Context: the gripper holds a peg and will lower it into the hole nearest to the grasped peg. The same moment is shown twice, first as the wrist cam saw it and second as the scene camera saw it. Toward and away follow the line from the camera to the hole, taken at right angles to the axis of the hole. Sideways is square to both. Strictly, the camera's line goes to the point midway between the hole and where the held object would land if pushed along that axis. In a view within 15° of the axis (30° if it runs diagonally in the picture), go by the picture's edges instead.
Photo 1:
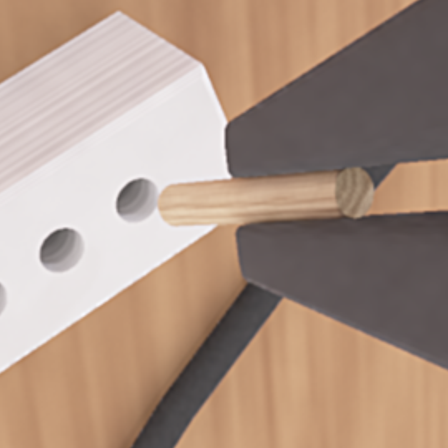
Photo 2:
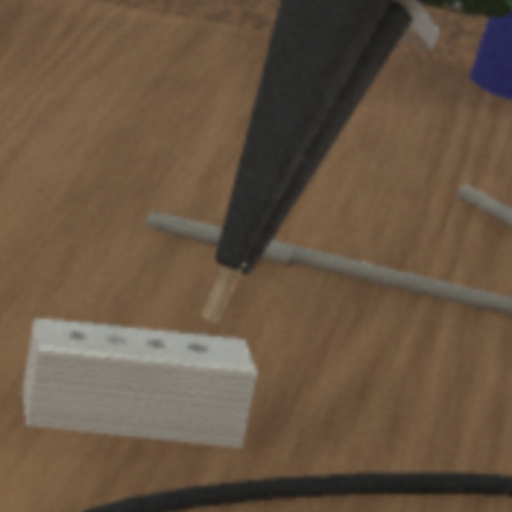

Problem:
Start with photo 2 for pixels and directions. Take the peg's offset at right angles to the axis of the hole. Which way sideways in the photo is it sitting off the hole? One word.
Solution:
right
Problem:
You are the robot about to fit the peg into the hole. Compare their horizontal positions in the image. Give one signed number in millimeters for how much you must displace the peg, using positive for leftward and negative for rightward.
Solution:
+1.4 mm
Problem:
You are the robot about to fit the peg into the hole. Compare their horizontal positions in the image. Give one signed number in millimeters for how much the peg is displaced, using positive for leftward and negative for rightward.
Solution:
-1.4 mm
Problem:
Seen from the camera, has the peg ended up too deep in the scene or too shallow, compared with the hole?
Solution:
Too deep
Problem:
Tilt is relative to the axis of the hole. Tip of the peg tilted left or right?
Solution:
Left
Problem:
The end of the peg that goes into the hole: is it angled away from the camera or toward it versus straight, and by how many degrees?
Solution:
Toward the camera, 21°
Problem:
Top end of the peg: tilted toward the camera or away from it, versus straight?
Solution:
Away
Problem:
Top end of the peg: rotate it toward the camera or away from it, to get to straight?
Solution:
Toward
